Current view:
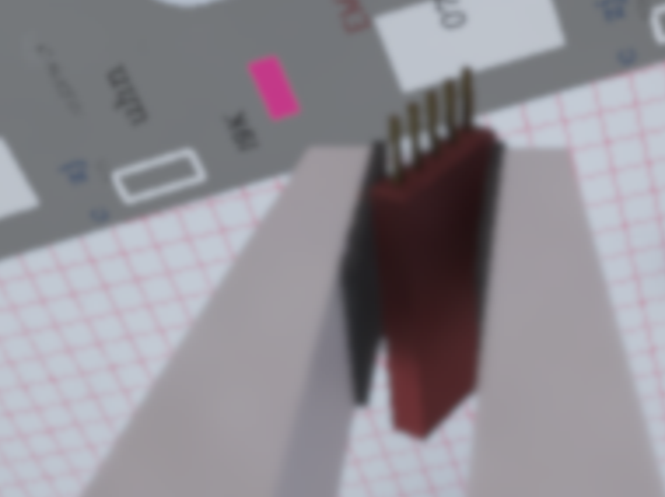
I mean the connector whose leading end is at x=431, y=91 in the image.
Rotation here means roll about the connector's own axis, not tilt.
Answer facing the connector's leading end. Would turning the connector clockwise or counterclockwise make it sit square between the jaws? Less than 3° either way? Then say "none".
Counterclockwise
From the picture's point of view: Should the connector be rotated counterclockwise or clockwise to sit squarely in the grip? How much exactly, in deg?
29° counterclockwise
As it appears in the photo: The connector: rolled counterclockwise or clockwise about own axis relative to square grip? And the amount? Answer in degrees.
29° clockwise
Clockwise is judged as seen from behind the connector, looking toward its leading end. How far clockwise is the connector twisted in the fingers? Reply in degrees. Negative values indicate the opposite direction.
-29
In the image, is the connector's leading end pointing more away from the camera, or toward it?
Toward
